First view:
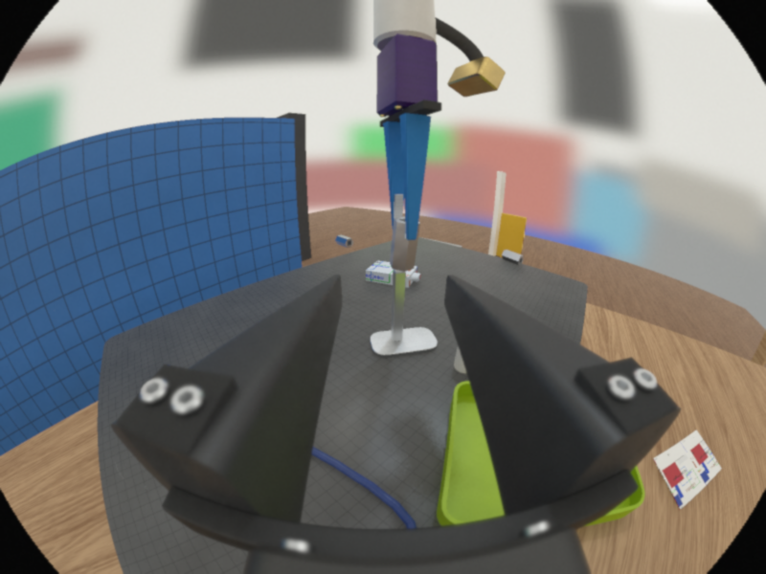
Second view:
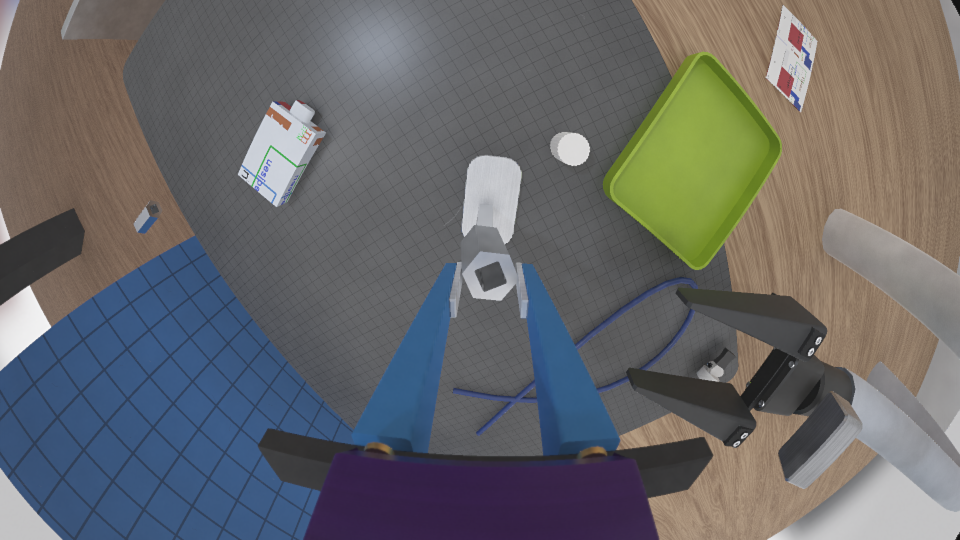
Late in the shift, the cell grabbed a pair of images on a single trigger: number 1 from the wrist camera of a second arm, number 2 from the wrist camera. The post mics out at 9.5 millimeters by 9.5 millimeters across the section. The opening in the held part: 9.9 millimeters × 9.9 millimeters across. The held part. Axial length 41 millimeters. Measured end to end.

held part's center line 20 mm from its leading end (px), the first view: (404, 244)
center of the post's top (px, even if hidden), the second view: (482, 245)
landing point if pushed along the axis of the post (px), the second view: (482, 242)
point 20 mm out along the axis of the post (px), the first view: (400, 248)
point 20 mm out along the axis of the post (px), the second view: (481, 260)
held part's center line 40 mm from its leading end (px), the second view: (490, 276)
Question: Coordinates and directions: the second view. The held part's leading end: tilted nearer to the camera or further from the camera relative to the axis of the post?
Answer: further
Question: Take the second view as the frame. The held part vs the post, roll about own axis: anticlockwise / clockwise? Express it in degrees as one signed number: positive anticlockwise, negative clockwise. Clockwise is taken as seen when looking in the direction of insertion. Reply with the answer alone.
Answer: 28
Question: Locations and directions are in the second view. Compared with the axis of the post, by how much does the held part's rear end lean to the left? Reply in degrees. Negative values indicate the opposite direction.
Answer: -6
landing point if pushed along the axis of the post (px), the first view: (401, 270)
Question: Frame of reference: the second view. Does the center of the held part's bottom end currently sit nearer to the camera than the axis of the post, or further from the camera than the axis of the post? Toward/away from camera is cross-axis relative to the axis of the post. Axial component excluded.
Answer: nearer
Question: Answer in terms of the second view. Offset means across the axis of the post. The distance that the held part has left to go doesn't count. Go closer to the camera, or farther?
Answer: Farther.
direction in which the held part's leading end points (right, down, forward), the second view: [-0.06, -0.38, 0.92]
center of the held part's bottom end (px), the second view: (482, 244)
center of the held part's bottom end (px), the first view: (401, 266)
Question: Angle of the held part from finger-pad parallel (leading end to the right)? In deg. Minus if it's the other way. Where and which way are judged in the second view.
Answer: -6
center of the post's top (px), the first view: (399, 270)
